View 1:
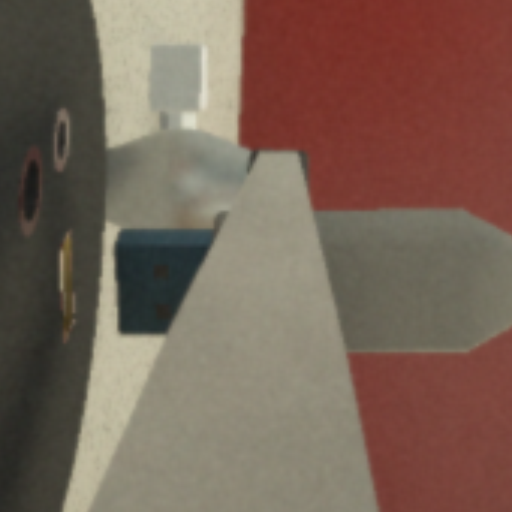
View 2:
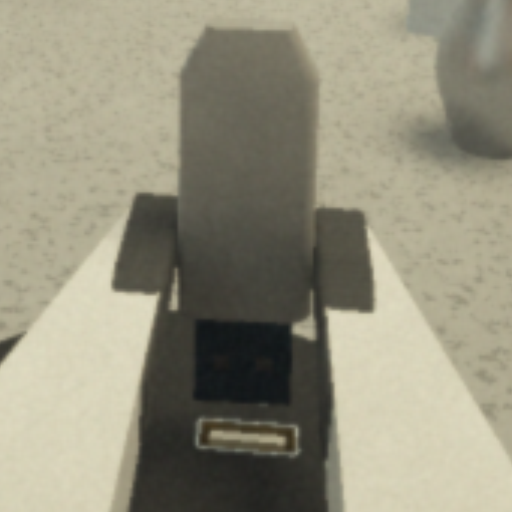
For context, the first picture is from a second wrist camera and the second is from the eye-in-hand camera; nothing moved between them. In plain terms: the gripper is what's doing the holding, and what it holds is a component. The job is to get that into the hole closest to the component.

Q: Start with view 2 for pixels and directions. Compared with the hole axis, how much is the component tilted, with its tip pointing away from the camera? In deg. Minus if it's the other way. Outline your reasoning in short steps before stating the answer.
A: Tip at (242, 392)
30 mm back along its center line: (247, 169)
If it were straight, that would be at (255, 171)
The difference has a component of 2.1 px further from the camera
At about 3.78 px/mm, that's 2.1 / 3.78 = 0.6 mm
Its tail end leans asin(0.6 / 30) = 1° that way, so its tip points nearer to the camera
Answer: -1
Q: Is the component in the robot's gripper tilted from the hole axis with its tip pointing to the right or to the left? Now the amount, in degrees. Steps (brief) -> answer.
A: Tip at (242, 392)
30 mm back along its center line: (247, 169)
If it were straight, that would be at (255, 171)
The difference has a component of 8.0 px to the left
At about 8.35 px/mm, that's 8.0 / 8.35 = 1.0 mm
Its tail end leans asin(1.0 / 30) = 2° that way, so its tip points to the right
Answer: 2 degrees right
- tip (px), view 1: (118, 282)
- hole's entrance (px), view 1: (66, 286)
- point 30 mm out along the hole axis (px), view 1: (309, 294)
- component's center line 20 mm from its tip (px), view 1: (281, 281)
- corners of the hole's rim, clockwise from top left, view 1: (69, 231), (72, 320), (64, 342), (60, 250)
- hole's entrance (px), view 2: (247, 436)
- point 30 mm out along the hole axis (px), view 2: (260, 220)
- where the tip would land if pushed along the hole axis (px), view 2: (239, 438)
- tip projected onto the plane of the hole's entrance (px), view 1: (65, 280)
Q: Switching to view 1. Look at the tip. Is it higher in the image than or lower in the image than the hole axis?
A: higher
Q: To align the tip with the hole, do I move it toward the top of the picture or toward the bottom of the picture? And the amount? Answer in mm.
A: 0.7 mm down
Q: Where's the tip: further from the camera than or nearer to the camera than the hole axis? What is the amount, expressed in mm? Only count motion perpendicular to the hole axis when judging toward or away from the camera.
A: 0.9 mm nearer
